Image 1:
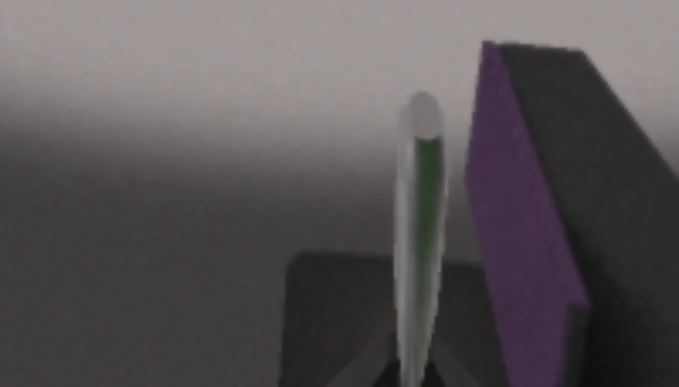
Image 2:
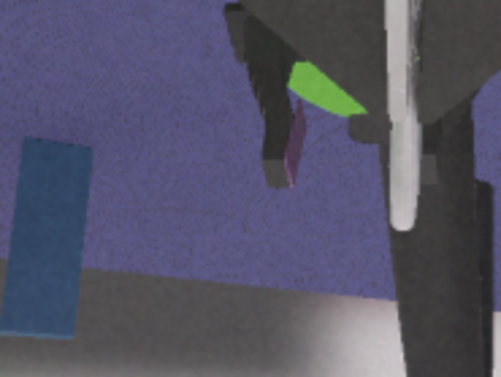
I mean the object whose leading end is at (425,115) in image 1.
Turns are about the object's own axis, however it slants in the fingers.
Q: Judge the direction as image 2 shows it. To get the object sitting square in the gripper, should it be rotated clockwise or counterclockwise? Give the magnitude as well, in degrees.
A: Counterclockwise, 6°
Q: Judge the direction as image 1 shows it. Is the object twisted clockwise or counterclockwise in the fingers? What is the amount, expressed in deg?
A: Counterclockwise, 6°
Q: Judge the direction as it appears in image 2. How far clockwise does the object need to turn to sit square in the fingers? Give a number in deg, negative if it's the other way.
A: -6
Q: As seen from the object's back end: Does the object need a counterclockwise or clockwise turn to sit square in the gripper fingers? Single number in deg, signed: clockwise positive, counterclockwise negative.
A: -6
